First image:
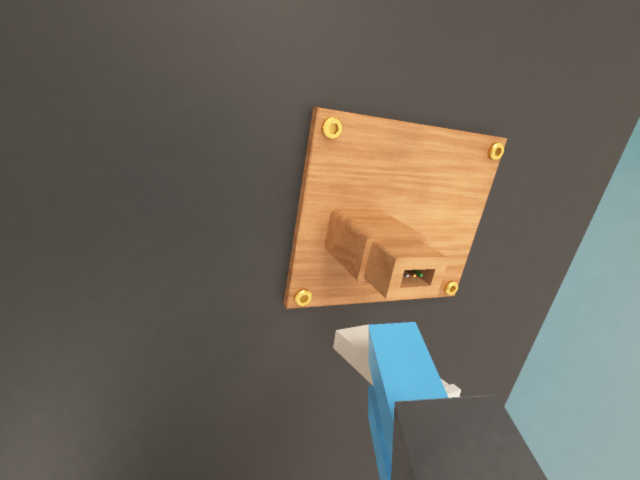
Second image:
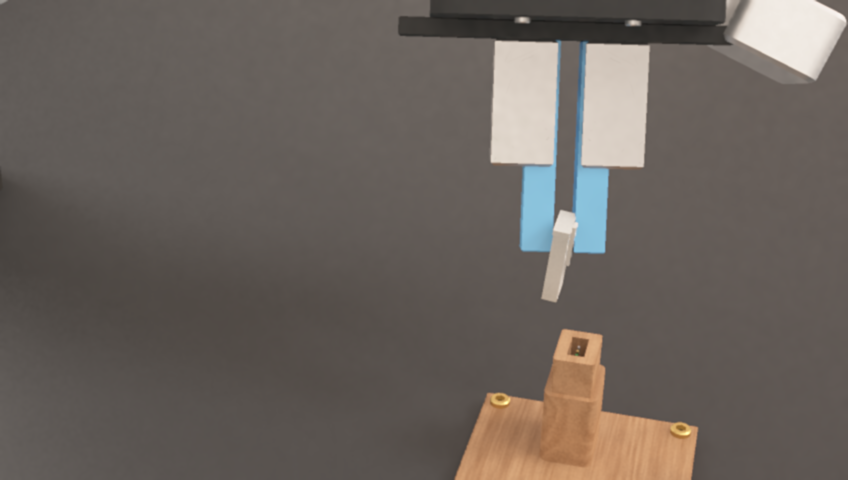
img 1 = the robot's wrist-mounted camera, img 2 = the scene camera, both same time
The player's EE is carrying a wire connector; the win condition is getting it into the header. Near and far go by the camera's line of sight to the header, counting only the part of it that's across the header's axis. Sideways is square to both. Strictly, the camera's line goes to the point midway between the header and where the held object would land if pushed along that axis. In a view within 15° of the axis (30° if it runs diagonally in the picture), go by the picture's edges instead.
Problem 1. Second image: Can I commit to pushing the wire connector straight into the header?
Not yet. Tilt the wire connector's back end 5° left and 8° farther from the camera, pivoting on its tip. Move the wire connector 10 mm right and 24 mm closer to the camera. Then slide it straight in.
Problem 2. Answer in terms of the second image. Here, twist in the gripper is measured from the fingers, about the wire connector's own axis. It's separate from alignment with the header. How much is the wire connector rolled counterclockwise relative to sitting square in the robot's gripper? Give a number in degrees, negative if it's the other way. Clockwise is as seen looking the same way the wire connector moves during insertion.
-15
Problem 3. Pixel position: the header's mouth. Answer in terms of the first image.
[417, 278]
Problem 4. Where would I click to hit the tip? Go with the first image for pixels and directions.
[350, 335]
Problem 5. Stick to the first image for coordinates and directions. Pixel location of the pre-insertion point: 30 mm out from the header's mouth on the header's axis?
[504, 343]
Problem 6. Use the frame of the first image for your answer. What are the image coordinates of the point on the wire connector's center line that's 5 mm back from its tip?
[362, 345]
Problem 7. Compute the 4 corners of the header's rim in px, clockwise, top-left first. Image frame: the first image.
[404, 270], [435, 268], [430, 286], [399, 287]
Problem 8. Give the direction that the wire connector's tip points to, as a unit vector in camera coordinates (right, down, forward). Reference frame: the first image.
[-0.49, -0.27, 0.83]
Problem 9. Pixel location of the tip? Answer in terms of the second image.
[551, 292]
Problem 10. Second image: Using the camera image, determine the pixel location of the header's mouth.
[578, 346]
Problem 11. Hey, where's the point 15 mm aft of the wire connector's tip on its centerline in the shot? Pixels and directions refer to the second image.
[558, 256]
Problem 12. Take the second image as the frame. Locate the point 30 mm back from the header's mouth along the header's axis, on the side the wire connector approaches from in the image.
[585, 264]
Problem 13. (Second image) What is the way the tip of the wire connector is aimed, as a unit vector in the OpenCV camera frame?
[-0.09, 0.80, 0.59]
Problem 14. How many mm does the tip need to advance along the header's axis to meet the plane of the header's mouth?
6 mm
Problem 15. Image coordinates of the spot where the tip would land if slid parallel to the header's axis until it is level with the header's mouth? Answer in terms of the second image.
[550, 306]
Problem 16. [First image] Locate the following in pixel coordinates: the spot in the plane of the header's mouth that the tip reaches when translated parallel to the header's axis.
[340, 322]
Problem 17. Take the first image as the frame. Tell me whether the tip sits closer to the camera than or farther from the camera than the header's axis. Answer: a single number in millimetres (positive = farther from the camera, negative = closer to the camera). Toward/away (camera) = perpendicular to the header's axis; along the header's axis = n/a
-9
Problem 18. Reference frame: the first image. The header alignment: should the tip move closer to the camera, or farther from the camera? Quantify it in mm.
9 mm farther
